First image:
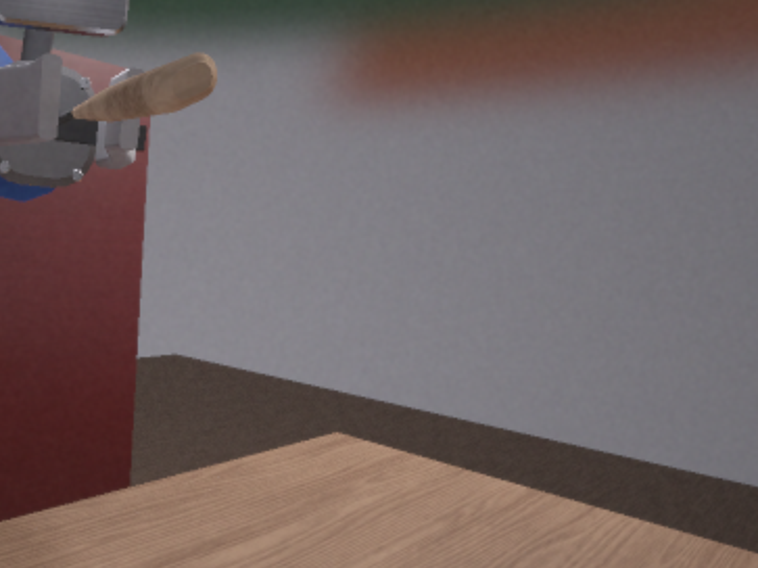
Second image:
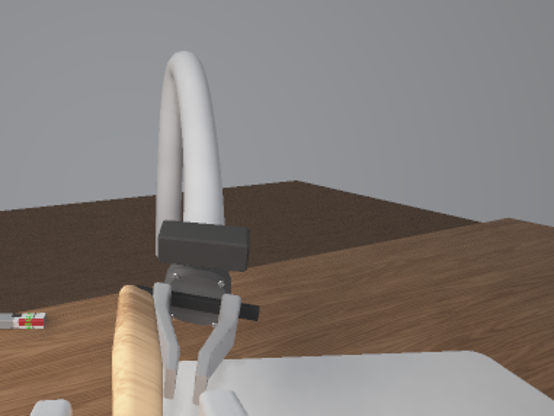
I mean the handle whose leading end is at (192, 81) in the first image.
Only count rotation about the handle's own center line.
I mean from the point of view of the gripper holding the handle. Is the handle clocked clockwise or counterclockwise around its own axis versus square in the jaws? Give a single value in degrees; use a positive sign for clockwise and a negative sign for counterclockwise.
28.9

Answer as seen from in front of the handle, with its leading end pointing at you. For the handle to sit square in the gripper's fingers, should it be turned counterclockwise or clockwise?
clockwise
